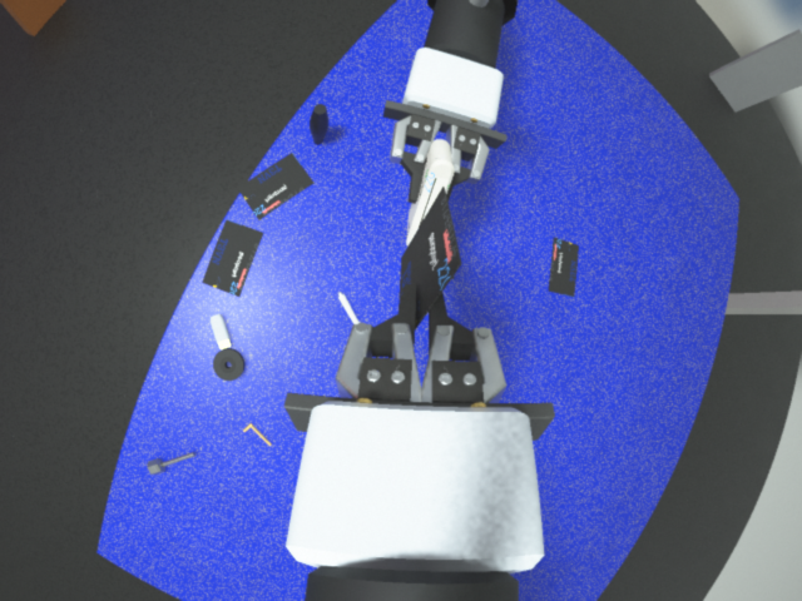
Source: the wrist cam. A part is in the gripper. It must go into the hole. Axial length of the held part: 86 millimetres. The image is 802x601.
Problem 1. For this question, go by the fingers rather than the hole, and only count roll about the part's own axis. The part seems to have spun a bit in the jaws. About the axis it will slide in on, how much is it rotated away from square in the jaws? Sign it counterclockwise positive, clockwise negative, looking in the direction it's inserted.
-26°
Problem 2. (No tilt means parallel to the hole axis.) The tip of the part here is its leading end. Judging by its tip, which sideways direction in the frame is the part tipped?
Left
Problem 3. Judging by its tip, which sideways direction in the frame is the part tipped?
Left
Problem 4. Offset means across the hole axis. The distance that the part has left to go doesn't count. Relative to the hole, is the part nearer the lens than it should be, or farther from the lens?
Nearer
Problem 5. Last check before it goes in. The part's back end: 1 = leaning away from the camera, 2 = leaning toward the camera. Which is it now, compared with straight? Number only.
2
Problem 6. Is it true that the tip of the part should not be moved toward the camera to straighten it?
No
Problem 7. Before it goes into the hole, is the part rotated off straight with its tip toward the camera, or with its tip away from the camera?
It's rotated with its tip away from the camera.
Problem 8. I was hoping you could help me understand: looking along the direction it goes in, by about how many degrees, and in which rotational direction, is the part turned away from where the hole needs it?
12° clockwise
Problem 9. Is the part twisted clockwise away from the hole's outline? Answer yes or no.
Yes
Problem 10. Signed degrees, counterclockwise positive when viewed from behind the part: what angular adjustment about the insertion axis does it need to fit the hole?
+12
